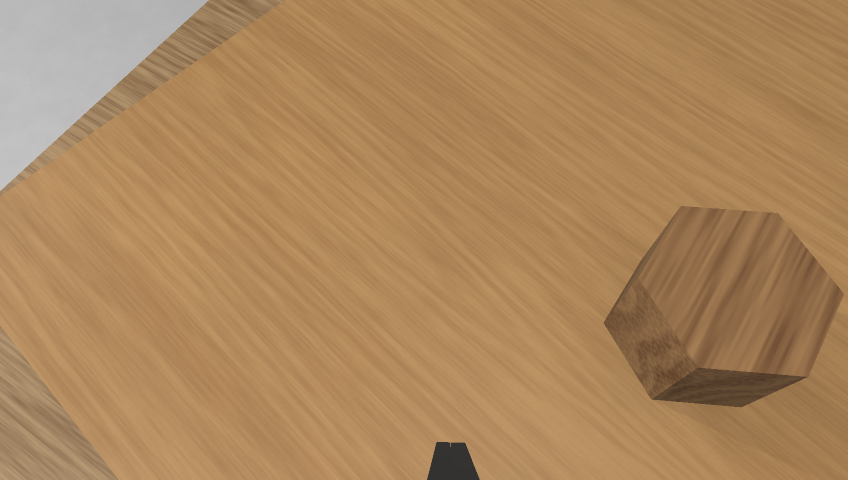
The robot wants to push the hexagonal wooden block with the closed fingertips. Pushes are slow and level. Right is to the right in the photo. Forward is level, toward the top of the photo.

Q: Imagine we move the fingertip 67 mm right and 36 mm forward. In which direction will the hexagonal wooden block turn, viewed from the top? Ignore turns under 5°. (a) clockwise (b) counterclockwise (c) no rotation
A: c
